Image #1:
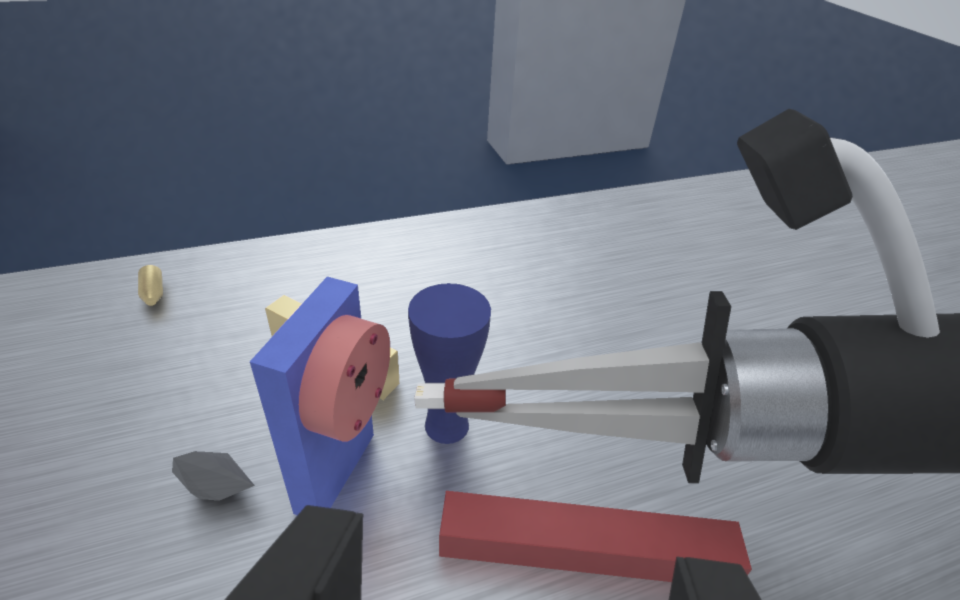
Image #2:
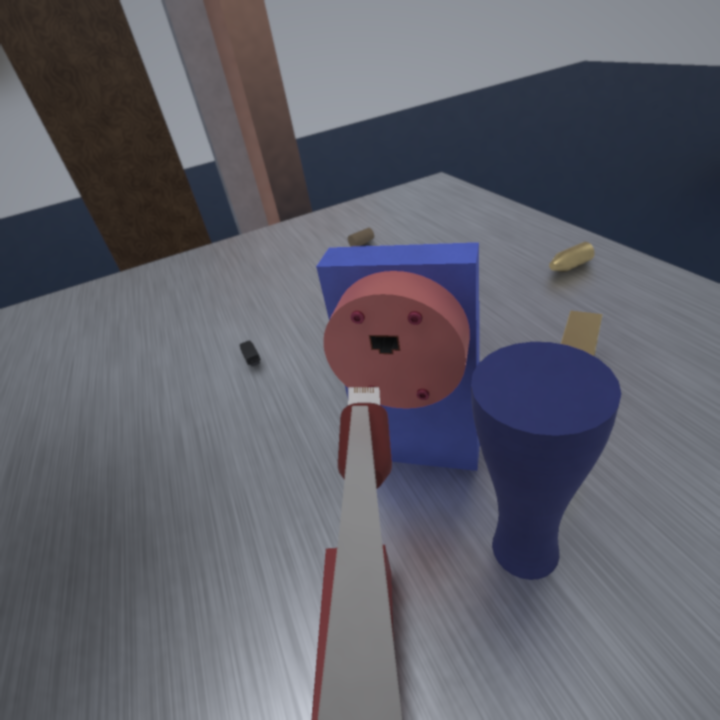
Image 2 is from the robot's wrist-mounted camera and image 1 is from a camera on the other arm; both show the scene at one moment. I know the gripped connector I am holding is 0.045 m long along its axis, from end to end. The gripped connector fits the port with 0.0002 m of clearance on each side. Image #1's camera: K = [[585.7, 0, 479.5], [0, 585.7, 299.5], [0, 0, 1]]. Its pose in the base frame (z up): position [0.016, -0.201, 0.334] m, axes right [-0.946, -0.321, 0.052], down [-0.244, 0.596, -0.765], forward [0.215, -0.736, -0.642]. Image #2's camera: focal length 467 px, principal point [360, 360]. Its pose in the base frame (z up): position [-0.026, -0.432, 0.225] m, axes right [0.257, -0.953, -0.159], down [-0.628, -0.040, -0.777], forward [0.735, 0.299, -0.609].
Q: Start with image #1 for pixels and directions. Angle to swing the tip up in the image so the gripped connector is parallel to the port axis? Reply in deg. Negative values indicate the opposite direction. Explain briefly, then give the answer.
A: Tip at [416, 395]
30 mm back along its center line: [475, 395]
If it were straight, that would be at [472, 412]
The difference has a component of 17.8 px up in the image
At about 2.03 px/mm, that's 17.8 / 2.03 = 8.8 mm
Its tail end leans asin(8.8 / 30) = 17° that way, so its tip points down in the image
Final answer: +17
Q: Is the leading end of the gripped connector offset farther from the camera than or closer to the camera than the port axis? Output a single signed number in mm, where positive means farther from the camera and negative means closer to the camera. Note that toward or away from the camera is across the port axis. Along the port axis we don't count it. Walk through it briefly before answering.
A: Image #1: tip at [416, 395], port at [361, 375]
Image #2: tip at [363, 394], port at [384, 342]
Let g be the gap along the axis, d the offset away from image #1's camera, and s the offset downward in image #1
s ≈ 1.6 mm
In image #1 it looks 29.5 mm out along the axis: 0.93 g + 0.36 d = 29.5
In image #2 it looks -0.8 mm across the axis (right is positive): 0.88 d - 0.48 s = -0.8
Solving: g = 31.7 mm, d = 0.0 mm
Final answer: 0.0
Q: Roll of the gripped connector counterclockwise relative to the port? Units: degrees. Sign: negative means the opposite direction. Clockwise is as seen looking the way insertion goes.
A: -8
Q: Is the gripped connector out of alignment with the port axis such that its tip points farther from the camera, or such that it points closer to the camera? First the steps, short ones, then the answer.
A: If it were straight, the gripped connector would be seen about 74° from end-on
It's seen about 79° from end-on
Its tail end leans 79 - 74 = 5° farther from the camera, so its tip points closer to the camera
Final answer: closer
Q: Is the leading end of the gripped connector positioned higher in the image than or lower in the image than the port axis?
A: lower
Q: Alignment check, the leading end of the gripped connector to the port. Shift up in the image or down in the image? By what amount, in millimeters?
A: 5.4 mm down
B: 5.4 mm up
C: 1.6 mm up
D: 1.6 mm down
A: C
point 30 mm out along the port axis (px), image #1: [414, 392]
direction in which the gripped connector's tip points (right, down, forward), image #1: [-1.00, 0.02, 0.08]
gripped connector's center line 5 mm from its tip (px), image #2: [363, 401]
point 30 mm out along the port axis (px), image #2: [367, 389]
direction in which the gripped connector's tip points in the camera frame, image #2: [0.00, -0.52, 0.86]
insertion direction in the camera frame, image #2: [0.26, -0.63, 0.73]
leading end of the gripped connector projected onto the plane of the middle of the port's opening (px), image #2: [382, 344]
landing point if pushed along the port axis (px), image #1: [360, 378]
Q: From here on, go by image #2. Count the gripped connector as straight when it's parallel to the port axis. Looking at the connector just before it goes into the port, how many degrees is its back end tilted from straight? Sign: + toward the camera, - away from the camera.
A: +13°
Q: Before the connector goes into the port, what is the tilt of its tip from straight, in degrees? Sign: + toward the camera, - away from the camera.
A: -13°
